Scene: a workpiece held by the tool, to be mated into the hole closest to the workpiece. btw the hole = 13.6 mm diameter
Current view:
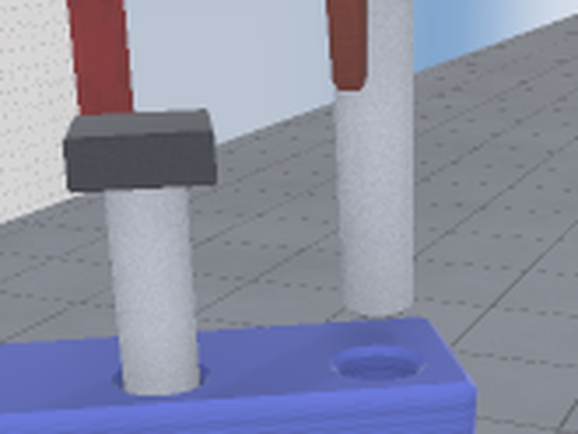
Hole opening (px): (378, 362)
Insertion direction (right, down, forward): [0.04, 0.90, 0.44]
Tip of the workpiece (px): (378, 309)

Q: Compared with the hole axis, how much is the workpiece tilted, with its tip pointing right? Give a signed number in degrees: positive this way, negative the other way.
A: 2

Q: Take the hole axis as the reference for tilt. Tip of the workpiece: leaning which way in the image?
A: Right
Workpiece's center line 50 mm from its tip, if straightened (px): (380, 11)

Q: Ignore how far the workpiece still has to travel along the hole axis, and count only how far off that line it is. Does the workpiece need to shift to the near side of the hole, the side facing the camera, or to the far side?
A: near

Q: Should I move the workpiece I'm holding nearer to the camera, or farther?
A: I should move it nearer.
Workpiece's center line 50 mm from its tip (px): (371, 21)
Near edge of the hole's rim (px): (377, 376)
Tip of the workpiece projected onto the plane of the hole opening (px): (378, 327)

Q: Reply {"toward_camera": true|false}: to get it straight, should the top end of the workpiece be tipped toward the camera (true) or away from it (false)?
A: {"toward_camera": false}

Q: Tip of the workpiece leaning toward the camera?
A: No
